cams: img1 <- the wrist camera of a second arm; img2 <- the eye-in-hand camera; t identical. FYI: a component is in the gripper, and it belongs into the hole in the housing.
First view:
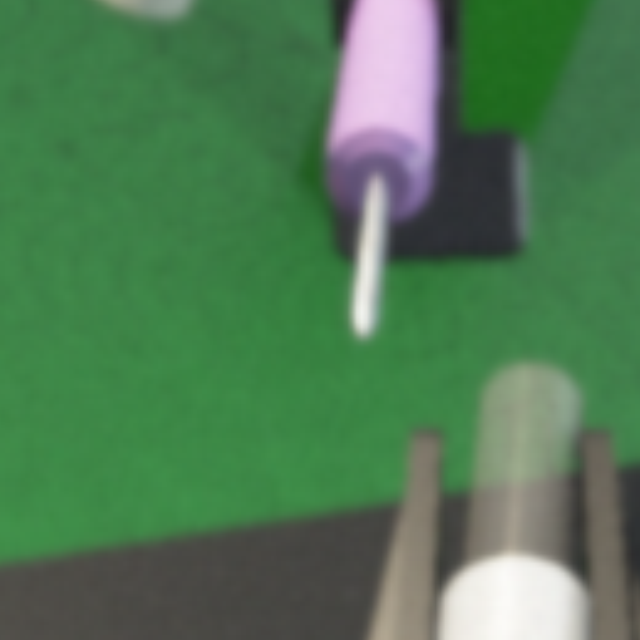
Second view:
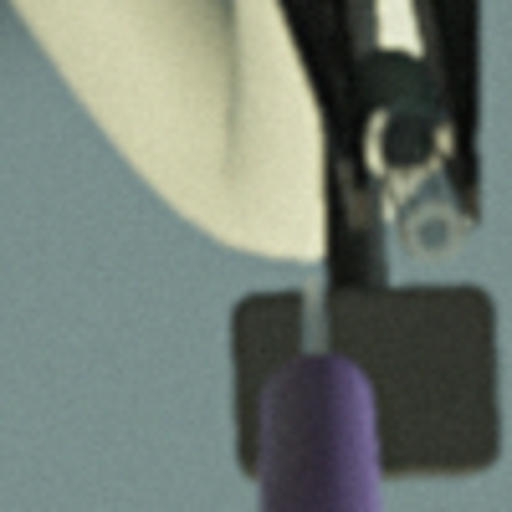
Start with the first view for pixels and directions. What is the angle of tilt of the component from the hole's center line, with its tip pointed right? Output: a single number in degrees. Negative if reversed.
+3
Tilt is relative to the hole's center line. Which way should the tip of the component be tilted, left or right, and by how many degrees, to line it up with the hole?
Left, 3 degrees
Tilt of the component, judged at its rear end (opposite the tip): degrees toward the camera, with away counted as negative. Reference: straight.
-9°
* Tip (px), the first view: [361, 337]
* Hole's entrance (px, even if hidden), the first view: [532, 401]
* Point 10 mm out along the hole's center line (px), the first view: [536, 336]
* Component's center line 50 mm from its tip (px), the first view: [382, 143]
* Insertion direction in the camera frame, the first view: [-0.05, 0.55, -0.83]
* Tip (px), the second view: [313, 276]
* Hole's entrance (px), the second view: [434, 232]
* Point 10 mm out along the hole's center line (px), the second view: [445, 269]
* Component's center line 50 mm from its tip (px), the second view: [317, 442]
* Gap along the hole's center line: 7 mm
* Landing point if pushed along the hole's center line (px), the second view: [308, 249]
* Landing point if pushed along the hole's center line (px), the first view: [352, 384]
